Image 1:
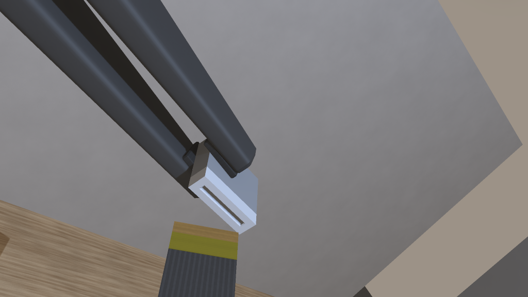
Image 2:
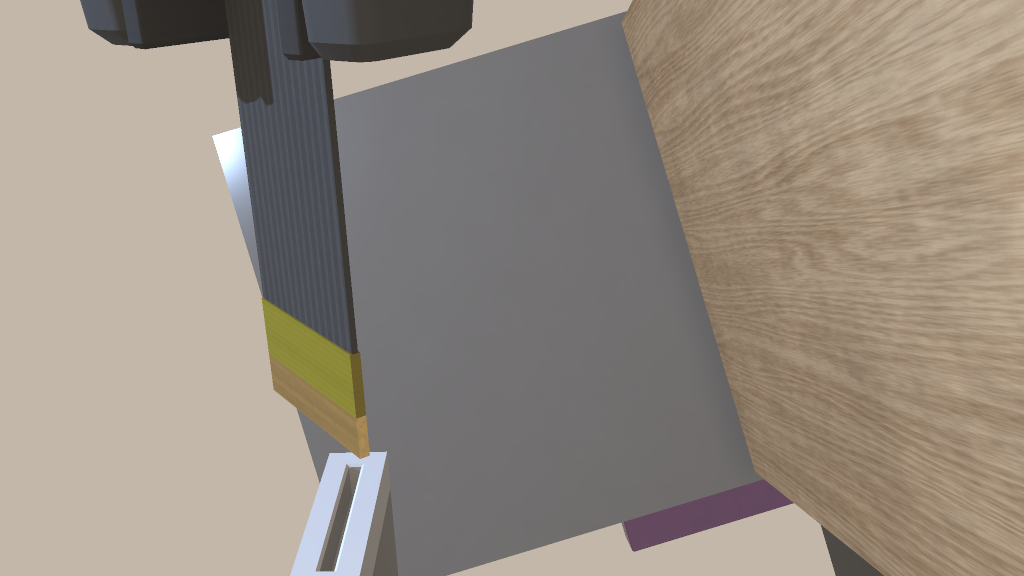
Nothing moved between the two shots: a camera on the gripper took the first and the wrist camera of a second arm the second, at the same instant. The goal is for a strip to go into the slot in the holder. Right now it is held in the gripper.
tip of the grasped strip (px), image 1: (206, 228)
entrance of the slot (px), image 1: (222, 206)
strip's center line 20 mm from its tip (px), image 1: (198, 285)
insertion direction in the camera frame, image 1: [0.02, -0.54, 0.84]
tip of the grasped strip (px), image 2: (318, 420)
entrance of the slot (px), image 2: (341, 512)
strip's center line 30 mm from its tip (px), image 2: (281, 103)
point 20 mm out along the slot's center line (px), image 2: (322, 341)
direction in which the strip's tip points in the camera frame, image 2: [0.03, 0.94, 0.35]
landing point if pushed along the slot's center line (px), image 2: (333, 542)
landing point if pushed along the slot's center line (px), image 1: (212, 196)
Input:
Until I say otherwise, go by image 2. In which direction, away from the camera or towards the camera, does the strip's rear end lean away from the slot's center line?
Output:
away
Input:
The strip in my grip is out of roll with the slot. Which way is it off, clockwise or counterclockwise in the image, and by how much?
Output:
Counterclockwise, by 38°.
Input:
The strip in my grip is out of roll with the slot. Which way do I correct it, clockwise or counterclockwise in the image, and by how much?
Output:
Clockwise, by 38°.
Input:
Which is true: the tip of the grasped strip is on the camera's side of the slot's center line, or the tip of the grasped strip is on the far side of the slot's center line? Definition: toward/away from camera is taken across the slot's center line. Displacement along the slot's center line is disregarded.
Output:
camera's side
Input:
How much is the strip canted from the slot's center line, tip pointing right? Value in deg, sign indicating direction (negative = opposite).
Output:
0
